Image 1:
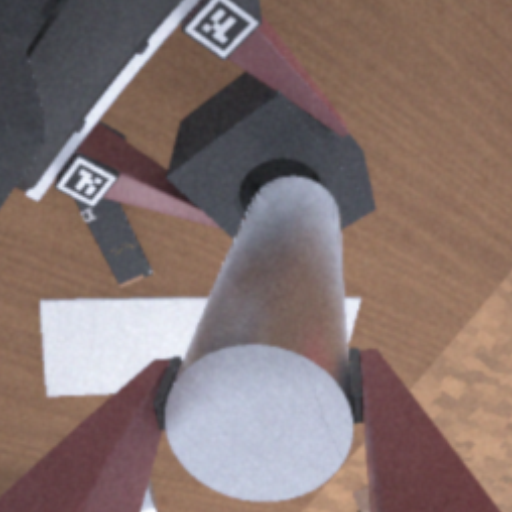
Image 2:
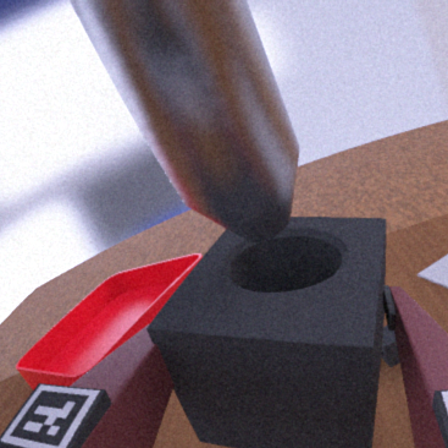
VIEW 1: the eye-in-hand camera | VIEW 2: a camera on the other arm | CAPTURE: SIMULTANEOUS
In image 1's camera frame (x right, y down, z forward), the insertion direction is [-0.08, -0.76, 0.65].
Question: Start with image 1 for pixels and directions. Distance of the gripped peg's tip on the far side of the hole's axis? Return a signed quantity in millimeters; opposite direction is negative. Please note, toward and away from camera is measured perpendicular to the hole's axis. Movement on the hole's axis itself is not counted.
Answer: -1

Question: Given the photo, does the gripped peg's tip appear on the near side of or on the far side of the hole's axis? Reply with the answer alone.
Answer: near side

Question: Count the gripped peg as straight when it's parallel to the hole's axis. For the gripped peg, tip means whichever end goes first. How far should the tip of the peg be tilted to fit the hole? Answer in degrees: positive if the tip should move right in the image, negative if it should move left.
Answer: -4°

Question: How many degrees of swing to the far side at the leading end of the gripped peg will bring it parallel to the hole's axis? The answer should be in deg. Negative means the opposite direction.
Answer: -20

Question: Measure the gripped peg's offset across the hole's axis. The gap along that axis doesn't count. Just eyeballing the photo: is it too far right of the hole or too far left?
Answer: It's too far right.

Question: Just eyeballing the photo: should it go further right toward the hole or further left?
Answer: It should go further left.
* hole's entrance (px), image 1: (281, 197)
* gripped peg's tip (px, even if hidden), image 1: (295, 208)
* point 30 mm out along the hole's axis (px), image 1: (282, 250)
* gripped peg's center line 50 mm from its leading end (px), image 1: (286, 256)
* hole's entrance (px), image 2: (284, 255)
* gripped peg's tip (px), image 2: (265, 222)
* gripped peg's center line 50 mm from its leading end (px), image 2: (177, 39)
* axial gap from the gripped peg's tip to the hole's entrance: 9 mm
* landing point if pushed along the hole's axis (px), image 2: (269, 252)
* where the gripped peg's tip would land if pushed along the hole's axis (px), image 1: (294, 193)
